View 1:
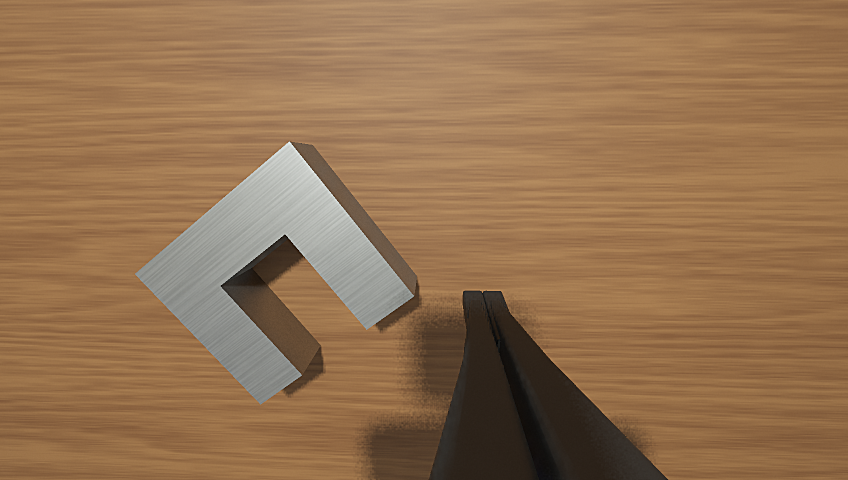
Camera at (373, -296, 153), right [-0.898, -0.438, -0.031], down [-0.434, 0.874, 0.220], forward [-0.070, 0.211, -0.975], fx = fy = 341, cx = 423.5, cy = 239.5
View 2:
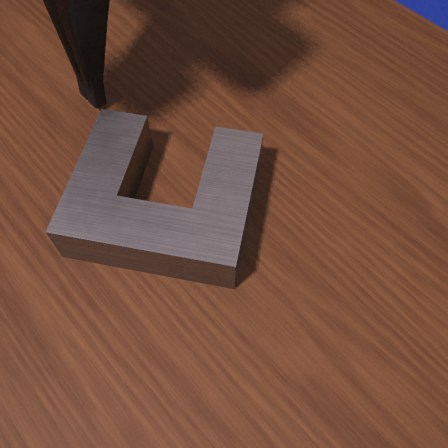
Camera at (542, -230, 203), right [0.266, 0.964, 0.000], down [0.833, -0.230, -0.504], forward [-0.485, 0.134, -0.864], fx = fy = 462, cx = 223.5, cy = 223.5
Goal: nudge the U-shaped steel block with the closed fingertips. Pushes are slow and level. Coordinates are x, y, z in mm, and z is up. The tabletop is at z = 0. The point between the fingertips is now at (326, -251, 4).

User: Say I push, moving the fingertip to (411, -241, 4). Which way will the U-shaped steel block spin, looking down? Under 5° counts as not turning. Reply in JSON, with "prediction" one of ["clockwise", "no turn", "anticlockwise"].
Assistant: {"prediction": "anticlockwise"}

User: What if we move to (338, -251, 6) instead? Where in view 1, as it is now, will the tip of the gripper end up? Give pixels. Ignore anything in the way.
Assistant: (459, 288)
